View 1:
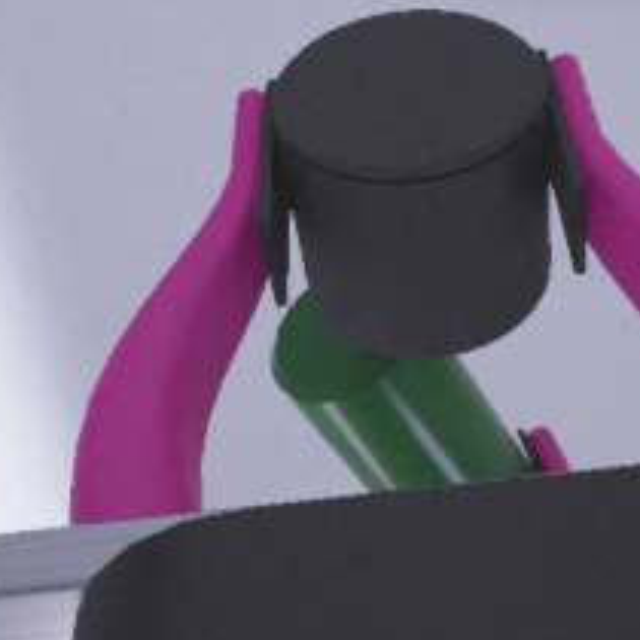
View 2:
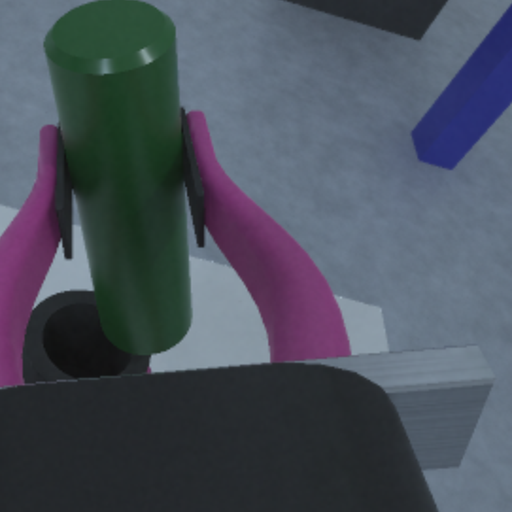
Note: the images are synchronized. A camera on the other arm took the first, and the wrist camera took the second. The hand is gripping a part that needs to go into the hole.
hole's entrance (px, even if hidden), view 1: [428, 265]
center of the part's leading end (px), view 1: [337, 323]
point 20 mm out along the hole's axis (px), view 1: [438, 356]
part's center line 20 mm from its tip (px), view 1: [392, 396]
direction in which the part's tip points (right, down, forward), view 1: [-0.41, -0.71, -0.57]
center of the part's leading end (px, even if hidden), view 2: [146, 318]
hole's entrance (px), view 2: [88, 340]
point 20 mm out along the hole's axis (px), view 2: [103, 292]
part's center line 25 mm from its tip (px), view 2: [138, 258]
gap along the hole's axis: 9.0 mm
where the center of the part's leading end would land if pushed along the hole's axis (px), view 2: [138, 338]
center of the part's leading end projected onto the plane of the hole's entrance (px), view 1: [329, 281]
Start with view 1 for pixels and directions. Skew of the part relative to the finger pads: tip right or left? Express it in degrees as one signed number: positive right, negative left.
-1
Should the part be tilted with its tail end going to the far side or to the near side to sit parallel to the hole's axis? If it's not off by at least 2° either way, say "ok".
ok
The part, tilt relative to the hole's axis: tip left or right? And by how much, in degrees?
19° left
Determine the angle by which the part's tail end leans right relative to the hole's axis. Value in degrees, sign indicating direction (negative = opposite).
19
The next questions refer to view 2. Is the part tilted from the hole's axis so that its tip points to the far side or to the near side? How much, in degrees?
9° to the far side
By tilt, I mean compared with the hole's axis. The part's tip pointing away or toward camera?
away
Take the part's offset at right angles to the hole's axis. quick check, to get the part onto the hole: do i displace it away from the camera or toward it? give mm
toward the camera, 6.9 mm
